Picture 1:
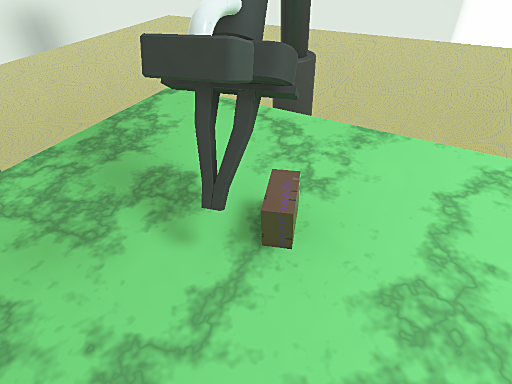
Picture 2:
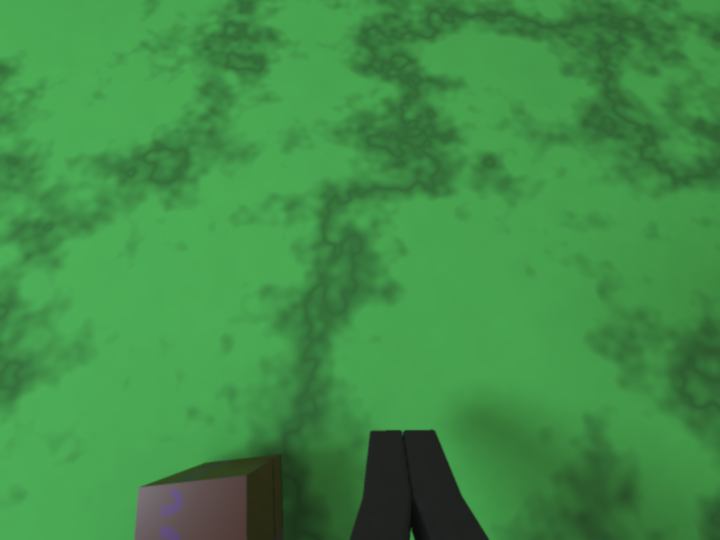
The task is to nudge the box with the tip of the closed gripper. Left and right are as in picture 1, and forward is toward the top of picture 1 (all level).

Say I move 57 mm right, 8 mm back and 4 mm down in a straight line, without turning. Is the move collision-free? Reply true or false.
false
